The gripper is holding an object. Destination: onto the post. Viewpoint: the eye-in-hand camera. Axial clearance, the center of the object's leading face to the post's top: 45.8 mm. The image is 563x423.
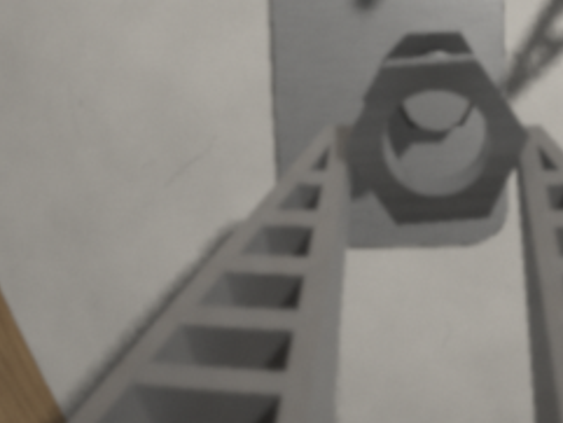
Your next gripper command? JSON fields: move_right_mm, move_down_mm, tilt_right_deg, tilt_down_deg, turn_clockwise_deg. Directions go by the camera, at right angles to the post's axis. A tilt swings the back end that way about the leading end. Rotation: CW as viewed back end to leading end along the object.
{"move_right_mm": 0.1, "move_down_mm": 0.0, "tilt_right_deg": 0, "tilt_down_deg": 0, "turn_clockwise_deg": 0}
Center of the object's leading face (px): x=436, y=130
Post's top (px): x=435, y=97
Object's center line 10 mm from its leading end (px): x=436, y=139
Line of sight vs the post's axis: 7 degrees
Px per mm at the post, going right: 4.4
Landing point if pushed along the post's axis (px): x=435, y=97
